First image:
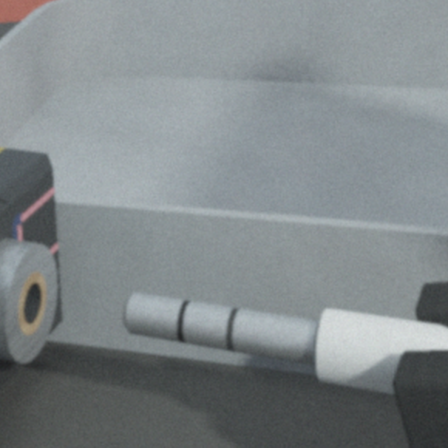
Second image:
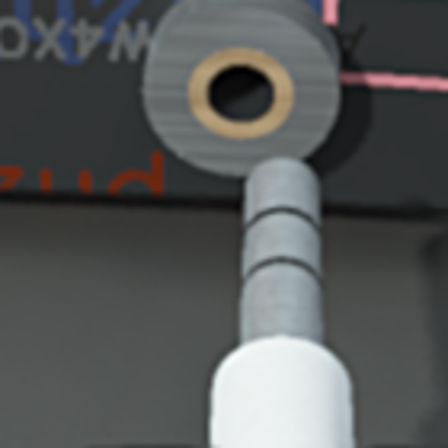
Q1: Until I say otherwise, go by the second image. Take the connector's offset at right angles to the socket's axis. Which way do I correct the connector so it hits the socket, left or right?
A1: left

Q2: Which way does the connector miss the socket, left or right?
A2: right

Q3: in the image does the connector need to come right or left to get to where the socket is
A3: left

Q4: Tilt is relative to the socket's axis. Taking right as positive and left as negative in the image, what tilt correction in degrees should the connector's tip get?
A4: 2°

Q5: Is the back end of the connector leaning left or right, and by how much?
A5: Right, 2°

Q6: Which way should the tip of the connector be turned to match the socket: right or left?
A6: Right

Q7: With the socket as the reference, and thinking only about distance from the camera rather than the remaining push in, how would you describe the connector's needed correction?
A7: Closer to the camera

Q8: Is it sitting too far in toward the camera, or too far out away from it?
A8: Too far out away from it

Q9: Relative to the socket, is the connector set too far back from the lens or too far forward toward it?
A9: Too far back from the lens, 0.8 mm.
